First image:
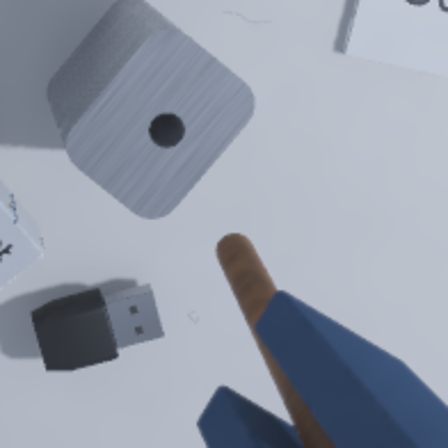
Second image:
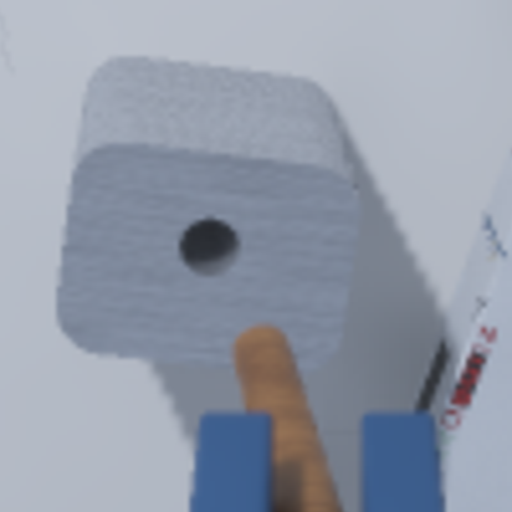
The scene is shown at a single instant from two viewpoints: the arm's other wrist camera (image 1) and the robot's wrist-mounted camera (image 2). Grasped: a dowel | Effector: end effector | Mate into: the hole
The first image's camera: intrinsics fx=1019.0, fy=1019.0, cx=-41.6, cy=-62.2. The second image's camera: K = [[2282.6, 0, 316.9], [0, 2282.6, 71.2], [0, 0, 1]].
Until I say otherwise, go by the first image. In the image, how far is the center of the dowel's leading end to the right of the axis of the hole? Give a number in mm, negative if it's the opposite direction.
1.1
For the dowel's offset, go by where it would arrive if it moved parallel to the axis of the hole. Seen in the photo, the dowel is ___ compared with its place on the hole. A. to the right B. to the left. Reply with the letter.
A
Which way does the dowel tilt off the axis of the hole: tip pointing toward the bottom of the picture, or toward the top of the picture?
up
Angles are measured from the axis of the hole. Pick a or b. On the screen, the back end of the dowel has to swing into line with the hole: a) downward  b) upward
b
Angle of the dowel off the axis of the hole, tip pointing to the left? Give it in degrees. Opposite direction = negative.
-2
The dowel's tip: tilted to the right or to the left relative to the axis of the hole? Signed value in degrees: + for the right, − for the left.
2
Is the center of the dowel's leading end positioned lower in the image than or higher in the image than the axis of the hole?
lower
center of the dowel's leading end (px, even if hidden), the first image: [233, 248]
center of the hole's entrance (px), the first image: [166, 130]
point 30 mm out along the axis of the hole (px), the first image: [203, 179]
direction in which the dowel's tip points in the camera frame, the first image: [0.04, -0.14, 0.99]
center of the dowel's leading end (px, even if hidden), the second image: [261, 350]
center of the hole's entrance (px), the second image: [209, 247]
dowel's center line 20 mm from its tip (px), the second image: [283, 430]
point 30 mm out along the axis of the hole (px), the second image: [213, 336]
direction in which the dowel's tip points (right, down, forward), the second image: [-0.13, -0.24, 0.96]
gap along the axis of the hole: 45.1 mm
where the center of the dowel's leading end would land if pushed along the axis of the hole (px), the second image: [247, 214]
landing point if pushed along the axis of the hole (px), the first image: [172, 159]
